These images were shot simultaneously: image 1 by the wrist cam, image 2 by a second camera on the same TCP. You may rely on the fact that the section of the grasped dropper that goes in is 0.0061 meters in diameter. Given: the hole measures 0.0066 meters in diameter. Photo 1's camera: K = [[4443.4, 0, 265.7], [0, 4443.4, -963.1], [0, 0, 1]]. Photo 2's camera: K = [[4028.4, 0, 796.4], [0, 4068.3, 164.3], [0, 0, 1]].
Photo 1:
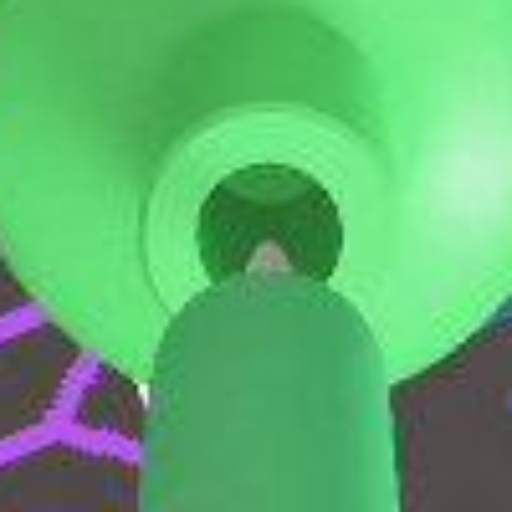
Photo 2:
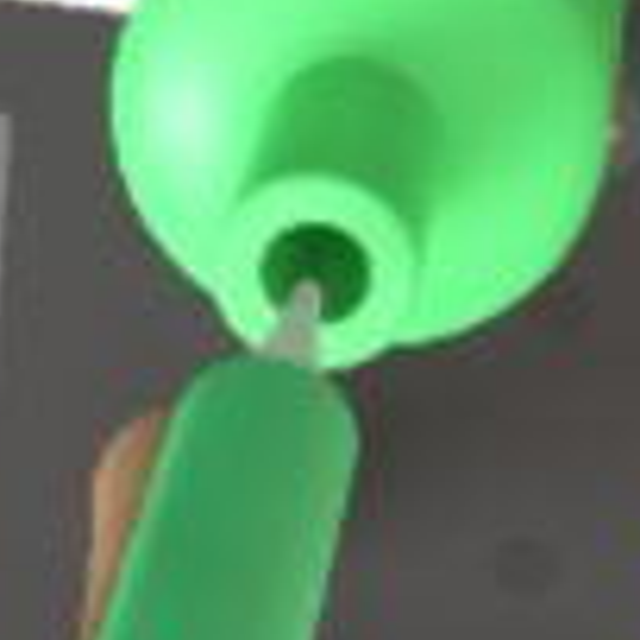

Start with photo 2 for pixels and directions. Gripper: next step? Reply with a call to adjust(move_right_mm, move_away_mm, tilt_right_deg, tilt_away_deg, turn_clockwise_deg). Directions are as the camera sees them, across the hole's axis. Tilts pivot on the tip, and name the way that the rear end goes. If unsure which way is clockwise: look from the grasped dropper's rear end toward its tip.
adjust(0.1, 0.0, 0, 0, 0)
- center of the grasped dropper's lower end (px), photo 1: (268, 255)
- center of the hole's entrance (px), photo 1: (269, 236)
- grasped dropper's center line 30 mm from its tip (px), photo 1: (268, 476)
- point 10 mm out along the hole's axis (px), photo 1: (269, 299)
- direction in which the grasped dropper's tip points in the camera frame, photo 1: [0.00, 0.00, 1.00]
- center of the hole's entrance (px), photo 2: (315, 274)
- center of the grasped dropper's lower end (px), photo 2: (307, 291)
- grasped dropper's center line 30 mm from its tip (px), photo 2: (237, 534)
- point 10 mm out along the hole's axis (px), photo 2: (294, 346)
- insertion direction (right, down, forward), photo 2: [0.00, -0.37, 0.93]
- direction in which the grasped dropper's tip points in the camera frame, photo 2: [0.00, -0.37, 0.93]
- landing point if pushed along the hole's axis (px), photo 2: (313, 272)
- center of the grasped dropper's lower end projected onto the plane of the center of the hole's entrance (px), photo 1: (268, 239)
